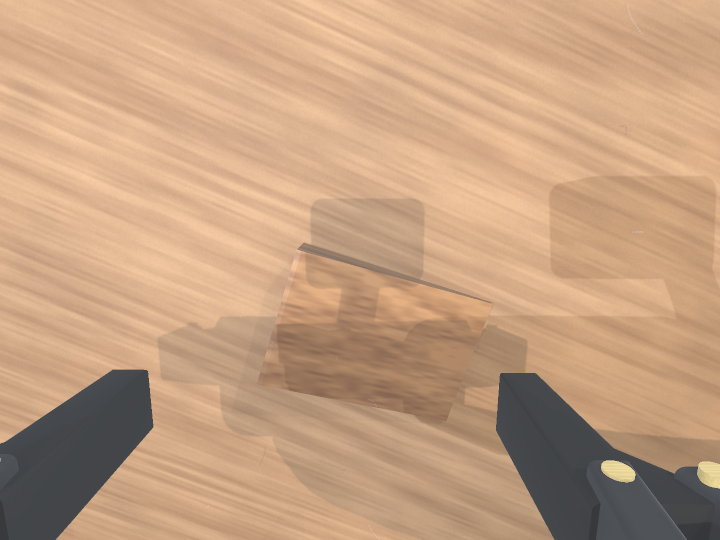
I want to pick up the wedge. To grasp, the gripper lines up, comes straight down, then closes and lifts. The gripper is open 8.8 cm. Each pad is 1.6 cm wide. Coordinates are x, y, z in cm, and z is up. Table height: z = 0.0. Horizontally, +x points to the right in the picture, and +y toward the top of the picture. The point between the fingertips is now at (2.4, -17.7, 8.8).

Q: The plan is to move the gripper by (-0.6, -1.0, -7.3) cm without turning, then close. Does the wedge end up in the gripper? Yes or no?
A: No

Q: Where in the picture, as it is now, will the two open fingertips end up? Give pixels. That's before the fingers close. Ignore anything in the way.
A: (220, 337) and (429, 338)
